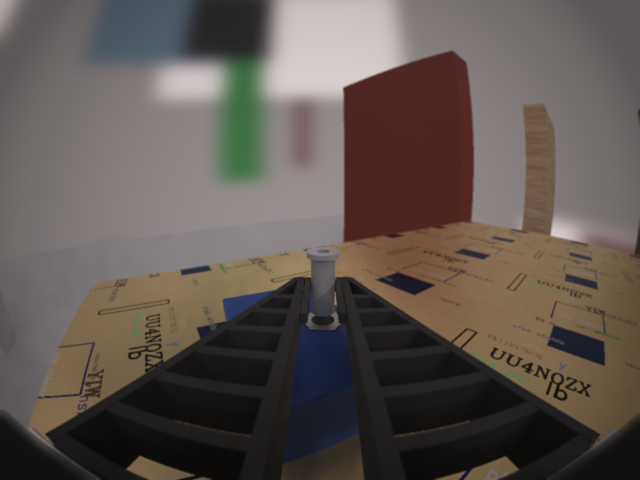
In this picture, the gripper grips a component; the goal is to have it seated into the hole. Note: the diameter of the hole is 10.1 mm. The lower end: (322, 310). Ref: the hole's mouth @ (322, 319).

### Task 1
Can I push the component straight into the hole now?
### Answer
Yes. It's lined up and straight, so slide it straight in.
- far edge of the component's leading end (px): (322, 305)
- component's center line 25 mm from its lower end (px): (323, 254)
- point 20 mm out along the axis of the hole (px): (322, 277)
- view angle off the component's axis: 62°
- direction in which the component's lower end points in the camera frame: [0.00, 0.98, 0.22]
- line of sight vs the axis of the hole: 60°
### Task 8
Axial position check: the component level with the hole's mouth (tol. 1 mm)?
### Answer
no
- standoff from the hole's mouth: 4.4 mm
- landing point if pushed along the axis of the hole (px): (322, 319)
